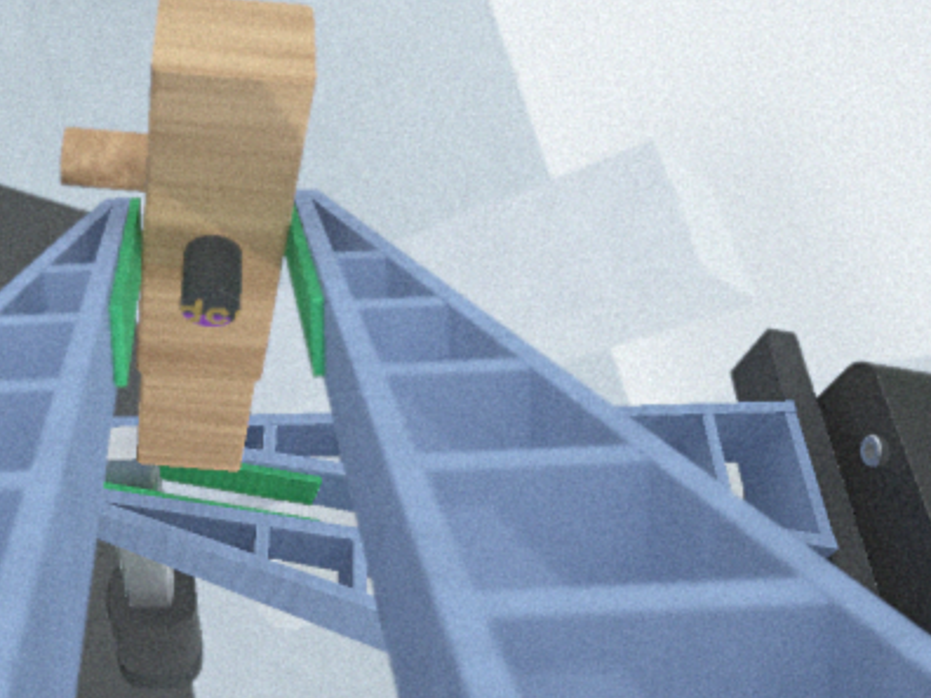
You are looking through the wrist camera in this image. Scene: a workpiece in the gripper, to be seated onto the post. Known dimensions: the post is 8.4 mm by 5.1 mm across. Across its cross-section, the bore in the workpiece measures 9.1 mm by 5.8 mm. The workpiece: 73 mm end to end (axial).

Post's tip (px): (125, 442)
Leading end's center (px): (190, 432)
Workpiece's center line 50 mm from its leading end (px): (217, 196)
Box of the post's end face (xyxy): [96, 426, 154, 459]
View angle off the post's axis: 30 degrees
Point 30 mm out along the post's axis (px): (105, 323)
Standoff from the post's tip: 1.5 mm
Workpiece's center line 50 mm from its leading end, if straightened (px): (170, 207)
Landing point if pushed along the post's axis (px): (190, 437)

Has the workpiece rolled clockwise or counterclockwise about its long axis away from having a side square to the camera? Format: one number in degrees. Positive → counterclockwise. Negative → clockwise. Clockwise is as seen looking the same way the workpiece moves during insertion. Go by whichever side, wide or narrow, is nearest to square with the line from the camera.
3

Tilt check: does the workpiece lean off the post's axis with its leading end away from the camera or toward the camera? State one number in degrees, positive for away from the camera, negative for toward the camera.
-1

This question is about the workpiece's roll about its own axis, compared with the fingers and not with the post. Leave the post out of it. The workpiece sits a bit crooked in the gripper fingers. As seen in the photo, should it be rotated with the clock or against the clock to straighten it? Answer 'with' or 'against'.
against

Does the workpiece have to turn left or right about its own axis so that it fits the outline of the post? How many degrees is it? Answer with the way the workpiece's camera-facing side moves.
Right, 3 degrees
